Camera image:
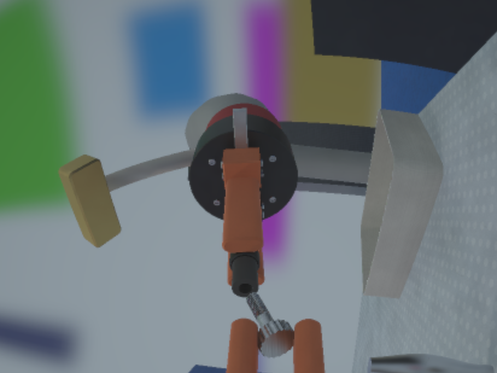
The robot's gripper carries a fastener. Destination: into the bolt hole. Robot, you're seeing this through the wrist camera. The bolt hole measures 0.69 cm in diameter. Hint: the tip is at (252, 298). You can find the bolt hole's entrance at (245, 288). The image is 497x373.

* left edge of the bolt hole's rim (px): (238, 288)
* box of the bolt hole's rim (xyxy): [238, 283, 252, 293]
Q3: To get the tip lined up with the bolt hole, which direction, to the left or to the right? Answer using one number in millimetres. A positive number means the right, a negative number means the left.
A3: -3.1
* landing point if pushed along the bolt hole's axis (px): (251, 267)
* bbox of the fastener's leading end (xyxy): [245, 292, 259, 303]
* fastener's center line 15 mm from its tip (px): (266, 321)
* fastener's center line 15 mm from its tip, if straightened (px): (253, 326)
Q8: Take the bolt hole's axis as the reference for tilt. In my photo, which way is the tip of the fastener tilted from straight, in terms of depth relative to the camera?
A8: Away from the camera
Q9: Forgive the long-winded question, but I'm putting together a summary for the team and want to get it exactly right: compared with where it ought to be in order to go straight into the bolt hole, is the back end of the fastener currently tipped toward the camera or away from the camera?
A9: Toward
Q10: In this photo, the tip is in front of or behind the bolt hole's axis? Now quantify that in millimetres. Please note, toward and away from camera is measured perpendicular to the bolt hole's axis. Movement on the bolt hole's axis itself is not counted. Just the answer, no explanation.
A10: 13.8 mm in front
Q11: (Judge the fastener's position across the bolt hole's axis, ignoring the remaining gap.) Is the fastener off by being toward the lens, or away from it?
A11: Toward the lens, 13.8 mm.
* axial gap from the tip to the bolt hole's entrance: 18.9 mm
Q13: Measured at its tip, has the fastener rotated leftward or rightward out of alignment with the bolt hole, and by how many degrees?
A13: Leftward, 18°
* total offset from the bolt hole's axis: 14.2 mm
